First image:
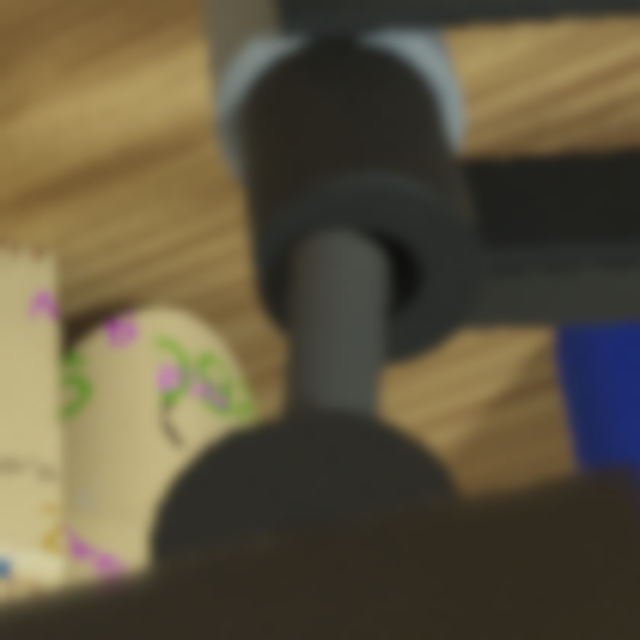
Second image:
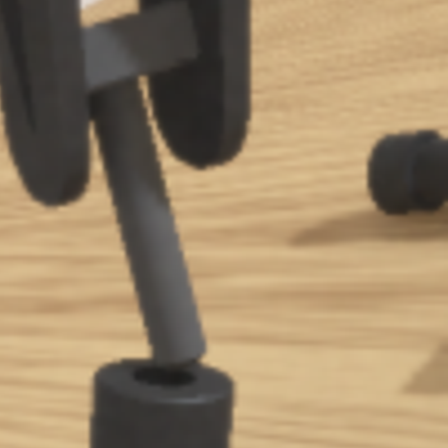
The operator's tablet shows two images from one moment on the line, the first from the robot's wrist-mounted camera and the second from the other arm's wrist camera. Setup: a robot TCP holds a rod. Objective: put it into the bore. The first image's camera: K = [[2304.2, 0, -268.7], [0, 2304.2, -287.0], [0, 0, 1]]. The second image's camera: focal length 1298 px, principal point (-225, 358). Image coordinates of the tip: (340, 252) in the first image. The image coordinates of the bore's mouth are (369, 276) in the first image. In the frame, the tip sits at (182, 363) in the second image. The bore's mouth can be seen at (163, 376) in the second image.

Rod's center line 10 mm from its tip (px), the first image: (332, 379)
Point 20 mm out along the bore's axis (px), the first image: (409, 478)
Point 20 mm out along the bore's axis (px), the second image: (178, 189)
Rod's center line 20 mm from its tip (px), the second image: (136, 182)
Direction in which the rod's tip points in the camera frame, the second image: [0.29, 0.95, 0.14]
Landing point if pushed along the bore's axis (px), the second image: (181, 371)
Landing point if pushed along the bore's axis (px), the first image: (339, 244)
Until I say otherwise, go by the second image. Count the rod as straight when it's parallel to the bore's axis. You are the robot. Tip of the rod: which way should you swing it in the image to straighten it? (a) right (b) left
b
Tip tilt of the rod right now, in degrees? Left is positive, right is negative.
-18°
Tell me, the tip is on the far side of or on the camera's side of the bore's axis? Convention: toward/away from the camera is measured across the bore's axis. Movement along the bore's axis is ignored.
Far side
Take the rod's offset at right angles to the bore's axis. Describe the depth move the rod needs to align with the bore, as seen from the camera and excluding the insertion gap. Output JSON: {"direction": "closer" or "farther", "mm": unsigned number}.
{"direction": "closer", "mm": 2.4}
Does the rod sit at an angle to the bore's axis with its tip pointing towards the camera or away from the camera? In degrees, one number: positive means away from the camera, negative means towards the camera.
-4
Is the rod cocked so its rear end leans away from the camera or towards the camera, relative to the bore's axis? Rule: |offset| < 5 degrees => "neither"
neither
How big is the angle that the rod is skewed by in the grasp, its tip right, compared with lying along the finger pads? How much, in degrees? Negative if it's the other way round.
3
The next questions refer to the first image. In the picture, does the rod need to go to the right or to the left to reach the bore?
It needs to go to the right.
